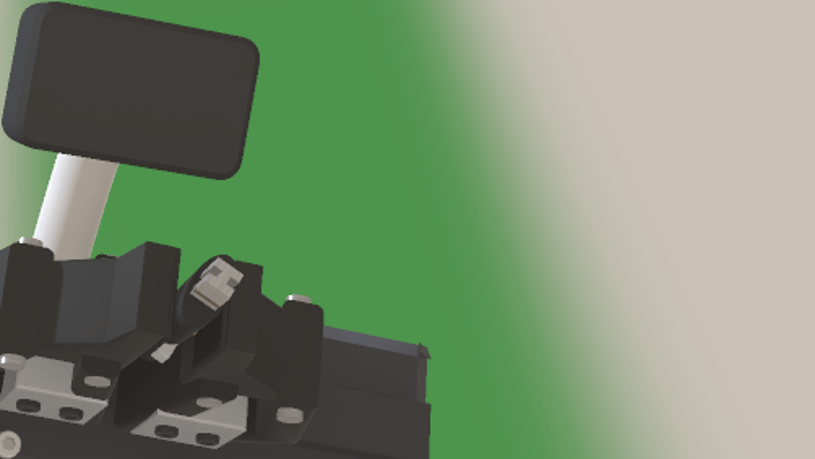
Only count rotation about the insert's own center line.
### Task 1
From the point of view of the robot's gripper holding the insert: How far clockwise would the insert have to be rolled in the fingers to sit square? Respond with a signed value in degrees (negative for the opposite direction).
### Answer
25
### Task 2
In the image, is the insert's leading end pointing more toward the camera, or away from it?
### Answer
Toward
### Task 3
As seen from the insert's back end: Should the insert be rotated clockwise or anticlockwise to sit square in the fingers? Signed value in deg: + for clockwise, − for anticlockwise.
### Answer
25
